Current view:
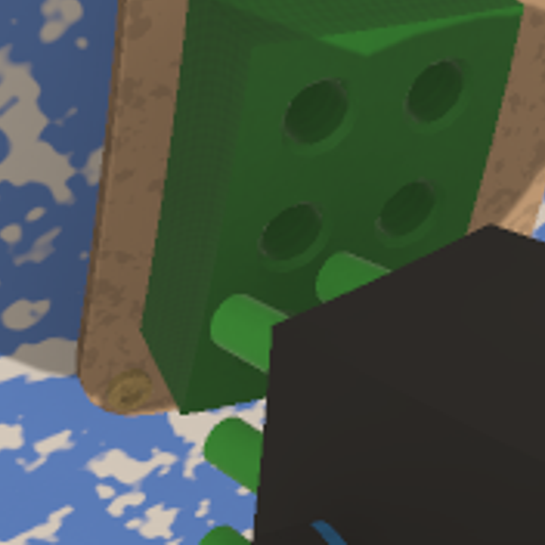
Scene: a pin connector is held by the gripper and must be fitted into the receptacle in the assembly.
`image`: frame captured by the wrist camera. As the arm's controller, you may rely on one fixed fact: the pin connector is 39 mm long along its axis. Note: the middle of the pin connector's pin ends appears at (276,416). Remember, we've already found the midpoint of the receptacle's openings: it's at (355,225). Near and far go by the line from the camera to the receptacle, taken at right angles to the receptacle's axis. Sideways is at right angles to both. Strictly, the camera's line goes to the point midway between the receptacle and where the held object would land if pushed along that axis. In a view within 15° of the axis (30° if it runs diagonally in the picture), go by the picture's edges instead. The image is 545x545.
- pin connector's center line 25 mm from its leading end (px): (483,537)
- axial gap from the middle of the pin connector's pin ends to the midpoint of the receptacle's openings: 5.6 mm
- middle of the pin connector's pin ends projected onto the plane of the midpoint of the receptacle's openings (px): (253,376)
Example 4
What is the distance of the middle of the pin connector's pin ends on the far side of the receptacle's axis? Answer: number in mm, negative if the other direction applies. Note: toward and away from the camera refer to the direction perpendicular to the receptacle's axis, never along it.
9.0
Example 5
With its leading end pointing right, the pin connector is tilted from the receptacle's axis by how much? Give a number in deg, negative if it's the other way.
-21
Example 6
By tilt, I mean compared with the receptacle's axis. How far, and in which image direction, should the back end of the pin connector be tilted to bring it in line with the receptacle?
21° to the left
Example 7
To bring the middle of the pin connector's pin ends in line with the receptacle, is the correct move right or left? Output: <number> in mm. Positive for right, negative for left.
14.9
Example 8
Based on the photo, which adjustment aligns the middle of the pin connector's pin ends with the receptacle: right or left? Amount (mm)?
right, 14.9 mm
